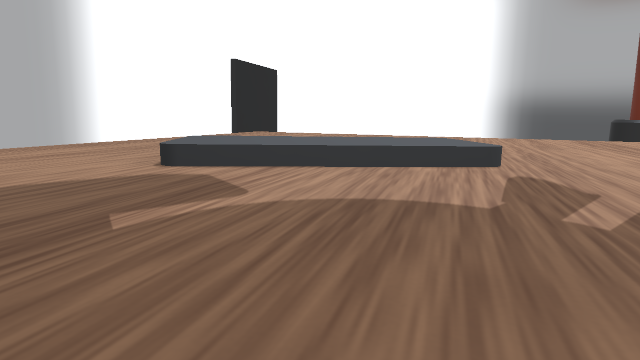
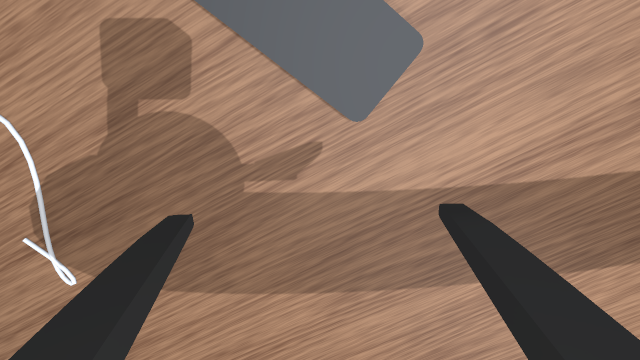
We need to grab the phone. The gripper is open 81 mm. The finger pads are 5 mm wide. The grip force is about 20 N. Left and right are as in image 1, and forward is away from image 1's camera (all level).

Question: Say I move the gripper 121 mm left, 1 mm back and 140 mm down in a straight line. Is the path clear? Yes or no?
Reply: No
